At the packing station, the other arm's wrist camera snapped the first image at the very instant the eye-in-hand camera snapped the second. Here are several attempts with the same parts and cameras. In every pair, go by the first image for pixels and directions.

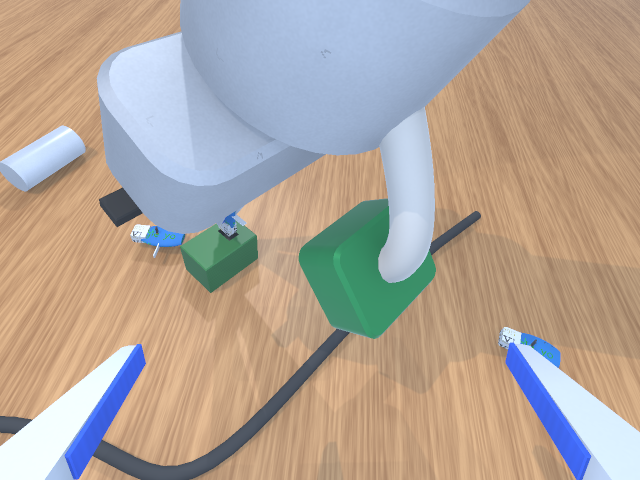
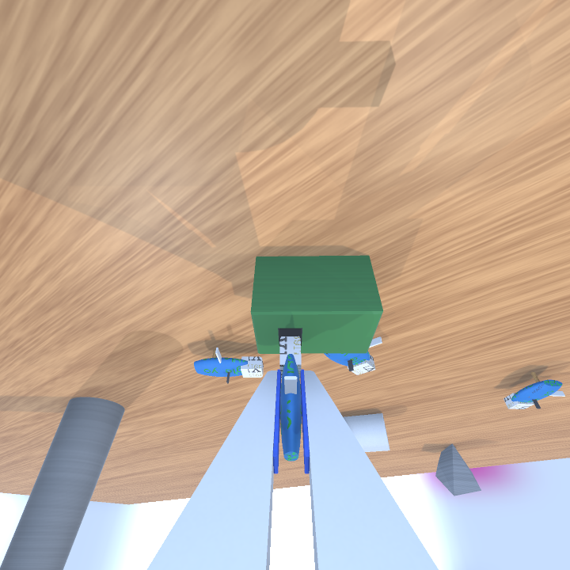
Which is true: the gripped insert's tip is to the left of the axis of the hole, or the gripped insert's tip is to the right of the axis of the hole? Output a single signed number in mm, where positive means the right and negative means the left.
0.0
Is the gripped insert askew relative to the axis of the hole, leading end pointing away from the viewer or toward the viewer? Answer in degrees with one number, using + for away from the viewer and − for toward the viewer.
0
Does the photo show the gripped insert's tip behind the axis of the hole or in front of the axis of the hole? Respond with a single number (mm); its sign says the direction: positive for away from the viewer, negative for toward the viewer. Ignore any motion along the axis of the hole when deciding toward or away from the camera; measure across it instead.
0.0
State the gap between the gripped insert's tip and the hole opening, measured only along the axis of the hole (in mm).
2.1

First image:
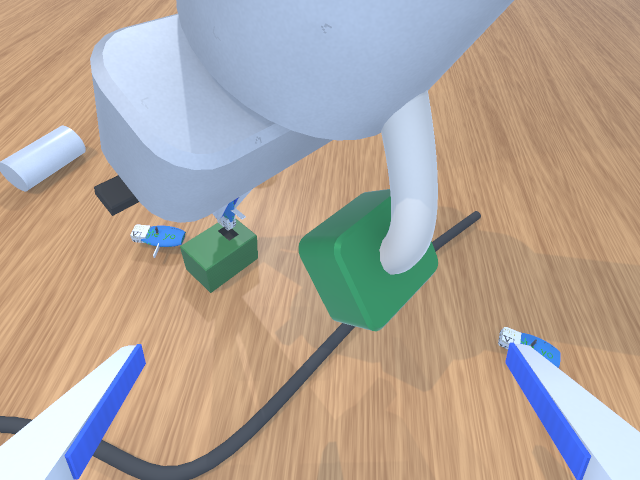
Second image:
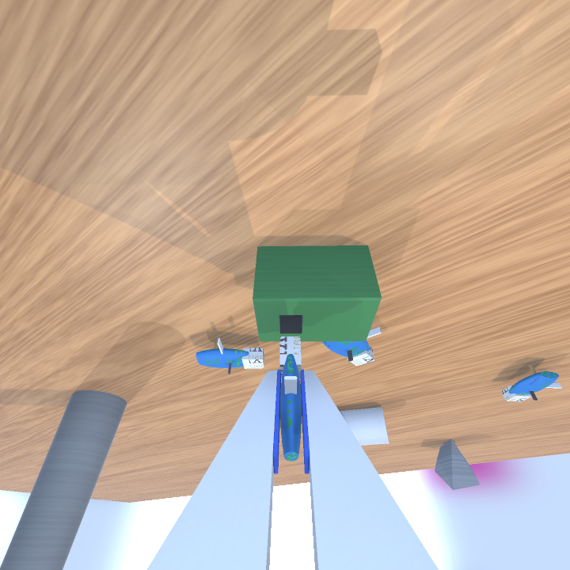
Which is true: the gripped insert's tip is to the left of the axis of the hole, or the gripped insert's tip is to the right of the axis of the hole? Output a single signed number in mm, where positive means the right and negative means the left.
-0.1
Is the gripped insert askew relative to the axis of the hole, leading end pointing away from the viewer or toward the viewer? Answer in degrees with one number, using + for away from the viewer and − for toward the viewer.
0
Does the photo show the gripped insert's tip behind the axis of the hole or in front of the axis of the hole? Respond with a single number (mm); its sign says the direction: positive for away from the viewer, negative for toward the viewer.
+0.6
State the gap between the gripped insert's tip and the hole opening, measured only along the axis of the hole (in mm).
6.3

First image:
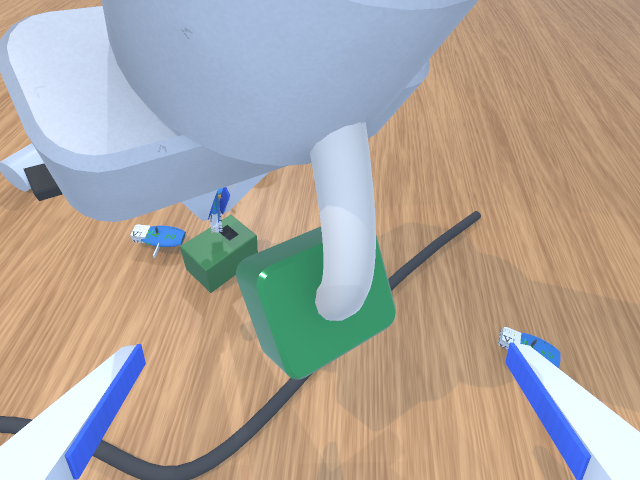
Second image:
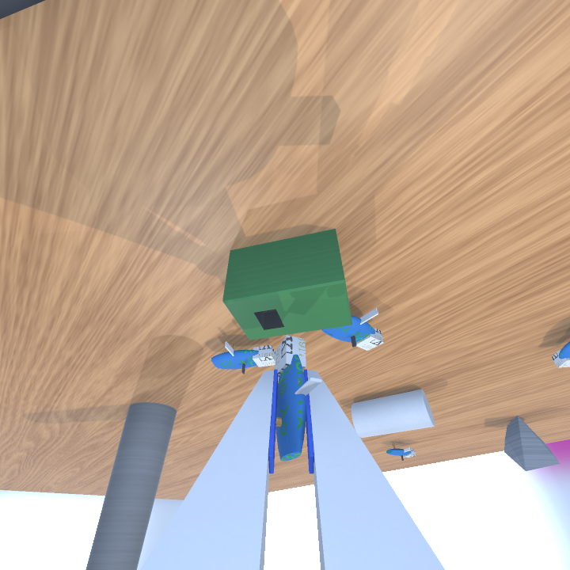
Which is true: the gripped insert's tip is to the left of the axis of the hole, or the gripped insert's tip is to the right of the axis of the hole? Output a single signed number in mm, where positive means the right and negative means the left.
-5.8
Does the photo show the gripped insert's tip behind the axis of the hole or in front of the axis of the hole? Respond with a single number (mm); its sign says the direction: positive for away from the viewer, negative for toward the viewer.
-2.5
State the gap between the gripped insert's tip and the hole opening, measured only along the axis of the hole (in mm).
9.0

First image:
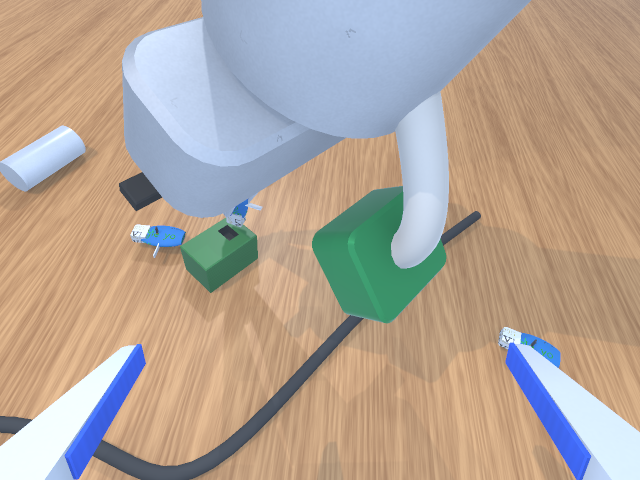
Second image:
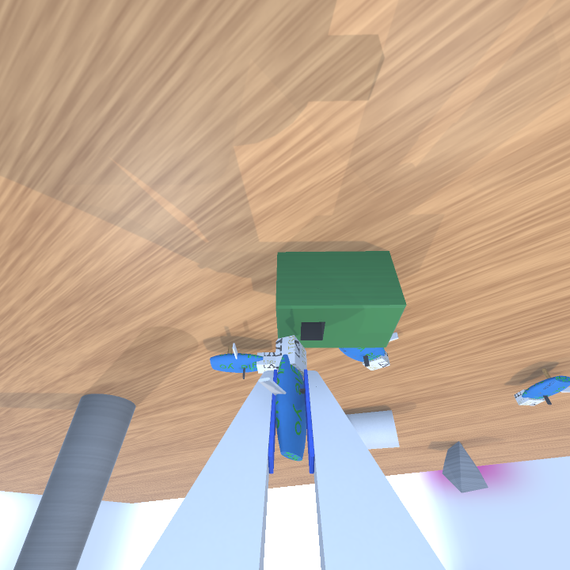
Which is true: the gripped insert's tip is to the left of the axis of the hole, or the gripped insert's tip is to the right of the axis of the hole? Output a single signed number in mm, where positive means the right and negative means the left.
+5.4
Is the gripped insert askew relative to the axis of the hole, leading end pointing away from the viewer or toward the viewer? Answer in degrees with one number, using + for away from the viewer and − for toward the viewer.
0
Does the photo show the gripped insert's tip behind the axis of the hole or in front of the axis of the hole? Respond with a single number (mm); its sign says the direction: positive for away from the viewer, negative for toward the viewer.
+3.8
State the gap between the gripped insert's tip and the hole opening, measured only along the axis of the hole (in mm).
4.2

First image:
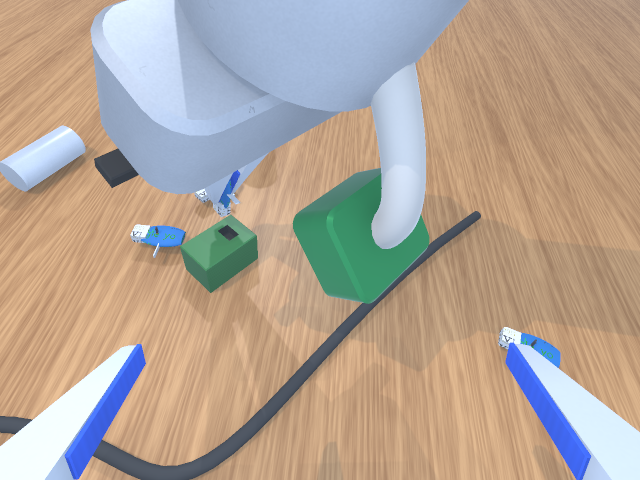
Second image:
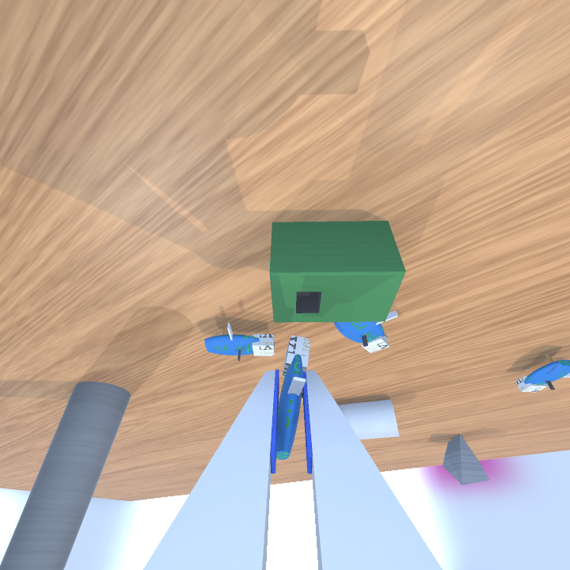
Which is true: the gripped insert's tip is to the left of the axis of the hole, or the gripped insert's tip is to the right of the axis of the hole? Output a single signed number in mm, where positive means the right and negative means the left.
-2.2
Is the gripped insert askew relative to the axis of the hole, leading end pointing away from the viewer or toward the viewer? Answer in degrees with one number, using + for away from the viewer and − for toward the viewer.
-5
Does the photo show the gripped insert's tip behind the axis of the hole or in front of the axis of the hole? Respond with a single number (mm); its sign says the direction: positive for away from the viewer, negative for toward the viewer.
+8.9
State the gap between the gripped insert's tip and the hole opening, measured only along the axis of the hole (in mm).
8.9
